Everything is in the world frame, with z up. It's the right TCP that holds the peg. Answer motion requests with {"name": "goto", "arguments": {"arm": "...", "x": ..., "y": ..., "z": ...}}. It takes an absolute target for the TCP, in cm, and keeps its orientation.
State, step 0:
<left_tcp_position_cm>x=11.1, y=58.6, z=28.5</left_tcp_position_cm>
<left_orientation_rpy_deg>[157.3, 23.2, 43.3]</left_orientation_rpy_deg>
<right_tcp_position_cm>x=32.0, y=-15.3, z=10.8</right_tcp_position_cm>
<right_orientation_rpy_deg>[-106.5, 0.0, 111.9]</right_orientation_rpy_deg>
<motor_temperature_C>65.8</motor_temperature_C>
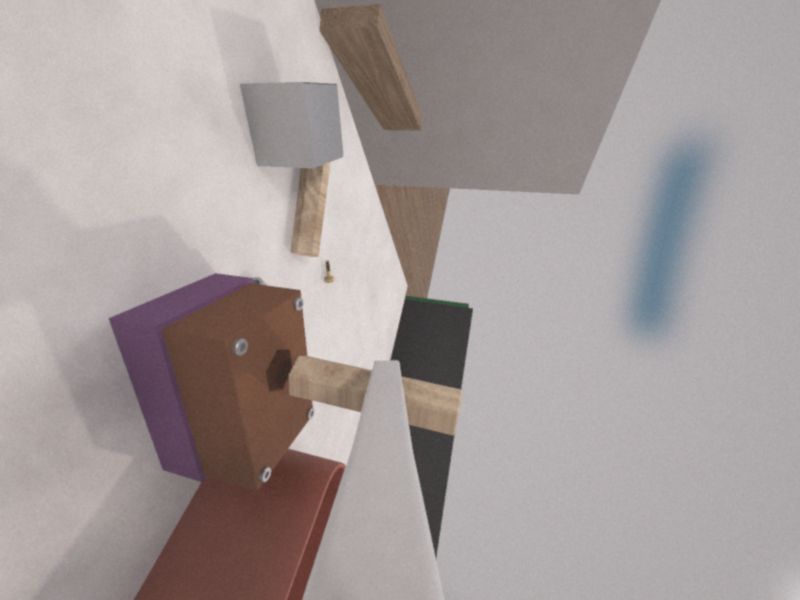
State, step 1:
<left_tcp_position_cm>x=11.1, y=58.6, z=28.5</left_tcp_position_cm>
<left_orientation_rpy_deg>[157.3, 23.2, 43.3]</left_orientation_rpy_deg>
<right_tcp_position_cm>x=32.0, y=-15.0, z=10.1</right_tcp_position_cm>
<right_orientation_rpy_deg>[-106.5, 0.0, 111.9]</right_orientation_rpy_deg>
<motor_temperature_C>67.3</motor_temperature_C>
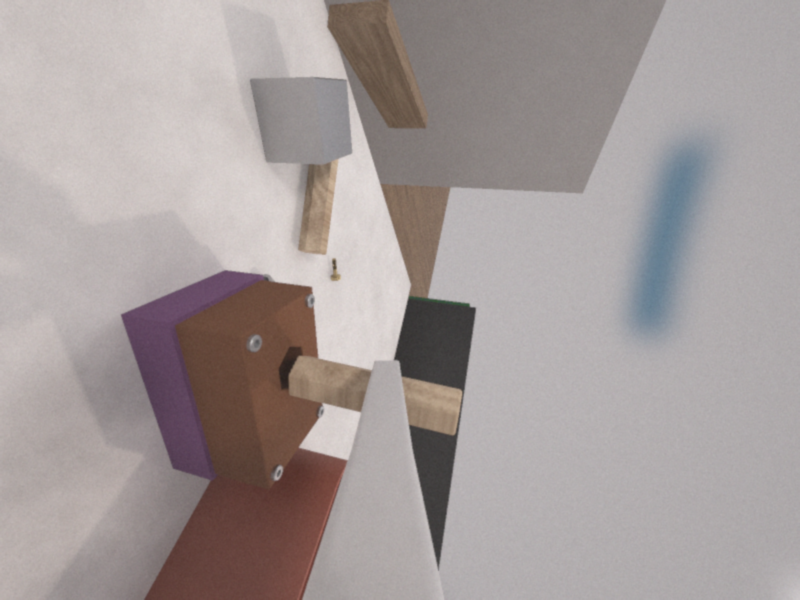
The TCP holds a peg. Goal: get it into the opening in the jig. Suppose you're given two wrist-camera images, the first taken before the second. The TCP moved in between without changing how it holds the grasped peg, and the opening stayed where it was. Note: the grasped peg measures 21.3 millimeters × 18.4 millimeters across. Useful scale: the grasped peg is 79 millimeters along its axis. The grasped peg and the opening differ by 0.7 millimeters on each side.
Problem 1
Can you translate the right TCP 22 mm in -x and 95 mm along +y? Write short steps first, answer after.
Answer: Now at x=32.0, y=-15.0, z=10.1
Move by x=-2.2, y=9.5, z=0.0
x: 32.0 - 2.2 = 29.8
y: -15.0 + 9.5 = -5.5
z: 10.1 + 0.0 = 10.1
Answer: {"name": "goto", "arguments": {"arm": "right", "x": 29.8, "y": -5.5, "z": 10.1}}

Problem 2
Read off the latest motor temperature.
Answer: 67.3 C

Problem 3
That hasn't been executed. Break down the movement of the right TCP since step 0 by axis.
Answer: x=0.0, y=0.3, z=-0.7
